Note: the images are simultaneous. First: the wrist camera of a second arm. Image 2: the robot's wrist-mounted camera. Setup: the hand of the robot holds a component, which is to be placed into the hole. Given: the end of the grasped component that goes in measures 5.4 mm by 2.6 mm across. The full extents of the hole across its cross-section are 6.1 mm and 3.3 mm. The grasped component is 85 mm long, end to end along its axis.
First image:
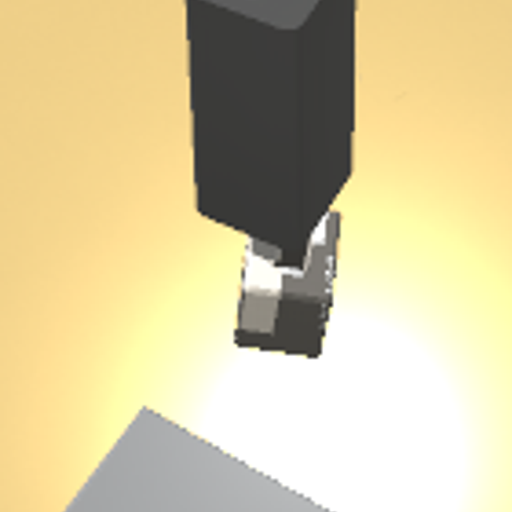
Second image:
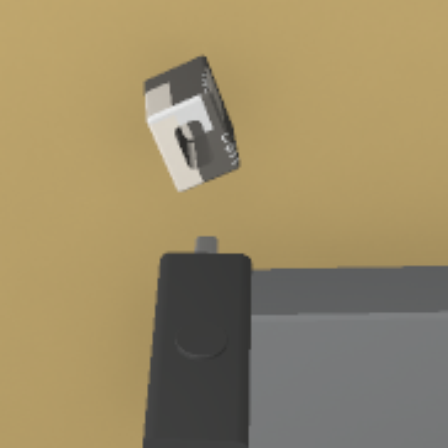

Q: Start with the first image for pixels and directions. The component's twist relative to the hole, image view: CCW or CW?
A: CW
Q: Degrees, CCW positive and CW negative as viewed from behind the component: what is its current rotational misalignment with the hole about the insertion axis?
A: -23°
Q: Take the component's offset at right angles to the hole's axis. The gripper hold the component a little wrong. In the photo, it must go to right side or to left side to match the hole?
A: Right side
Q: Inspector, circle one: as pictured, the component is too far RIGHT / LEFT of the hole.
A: Left
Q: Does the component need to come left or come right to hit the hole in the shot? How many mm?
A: Right, 1.7 mm
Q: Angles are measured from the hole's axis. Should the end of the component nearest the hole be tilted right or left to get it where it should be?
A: left
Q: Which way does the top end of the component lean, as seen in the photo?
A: Left
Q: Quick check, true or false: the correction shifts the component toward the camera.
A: False
